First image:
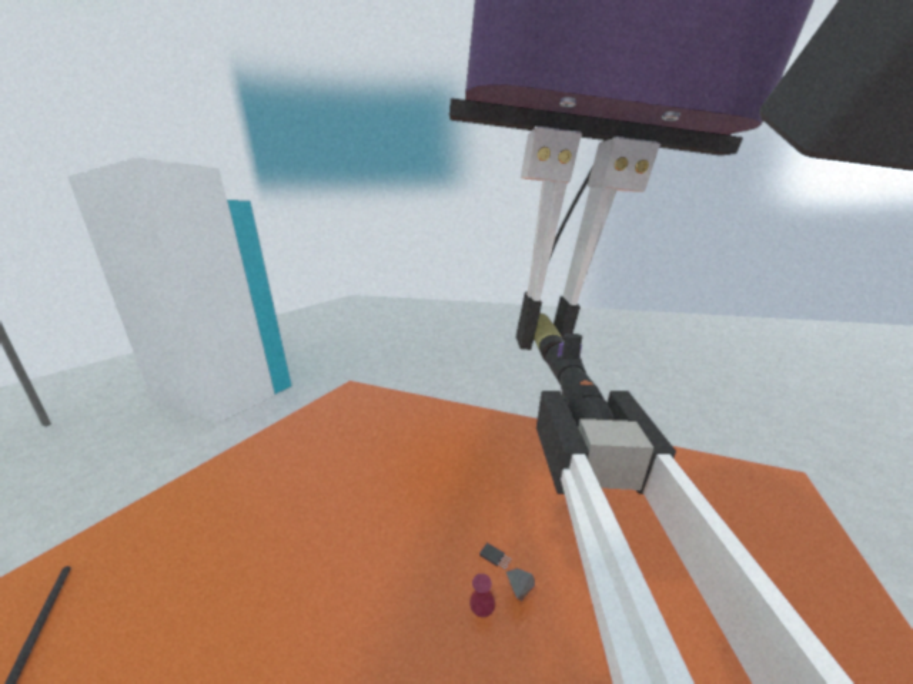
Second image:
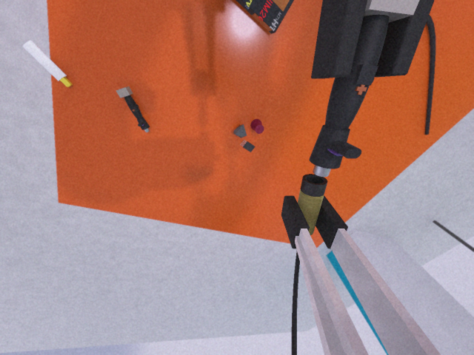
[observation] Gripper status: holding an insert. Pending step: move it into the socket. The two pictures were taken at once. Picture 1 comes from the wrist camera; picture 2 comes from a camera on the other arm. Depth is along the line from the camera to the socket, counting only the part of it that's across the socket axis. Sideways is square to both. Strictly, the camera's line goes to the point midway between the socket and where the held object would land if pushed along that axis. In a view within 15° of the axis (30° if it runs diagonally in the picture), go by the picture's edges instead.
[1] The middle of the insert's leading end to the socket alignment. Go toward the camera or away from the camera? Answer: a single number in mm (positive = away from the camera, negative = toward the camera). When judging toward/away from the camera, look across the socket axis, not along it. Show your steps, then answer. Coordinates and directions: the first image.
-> The first image: leading end at [559, 351], socket at [555, 353]
The second image: leading end at [320, 173], socket at [314, 179]
Let g be the gap along the axis, d the offset away from the first image's camera, and s the offset to the right in the first image
s ≈ 2.0 mm
In the first image it looks 0.2 mm out along the axis: 0.53 g + 0.85 d - 0.01 s = 0.2
In the second image it looks 3.1 mm out along the axis: 0.9 g + 0.18 d - 0.4 s = 3.1
Solving: g = 4.9 mm, d = -2.8 mm
Answer: 2.8
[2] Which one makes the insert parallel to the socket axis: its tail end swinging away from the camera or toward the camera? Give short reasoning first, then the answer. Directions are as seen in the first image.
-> Leading end at [559, 351]
50 mm back along its center line: [597, 428]
If it were straight, that would be at [606, 434]
The difference has a component of 8.6 px toward the camera
At about 2.7 px/mm, that's 8.6 / 2.7 = 3.2 mm
Its tail end leans asin(3.2 / 50) = 4° that way, so its leading end points away from the camera
Answer: away
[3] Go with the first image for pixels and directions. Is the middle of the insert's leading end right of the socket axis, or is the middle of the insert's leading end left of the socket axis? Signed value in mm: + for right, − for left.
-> 2.0
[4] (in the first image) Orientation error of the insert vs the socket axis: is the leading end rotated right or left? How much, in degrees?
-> right, 2°
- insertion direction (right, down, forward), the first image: [0.01, -0.44, 0.90]
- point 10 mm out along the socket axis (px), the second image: [319, 160]
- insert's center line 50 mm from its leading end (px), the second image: [365, 39]
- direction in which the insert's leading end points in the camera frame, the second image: [-0.06, 0.87, 0.50]
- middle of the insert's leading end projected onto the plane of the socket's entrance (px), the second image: [318, 182]
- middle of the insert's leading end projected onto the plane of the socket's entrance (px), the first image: [556, 346]
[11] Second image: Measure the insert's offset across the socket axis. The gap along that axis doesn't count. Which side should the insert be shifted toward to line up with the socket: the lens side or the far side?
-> the far side
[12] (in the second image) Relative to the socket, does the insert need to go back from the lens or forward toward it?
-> Back from the lens, 3.0 mm.
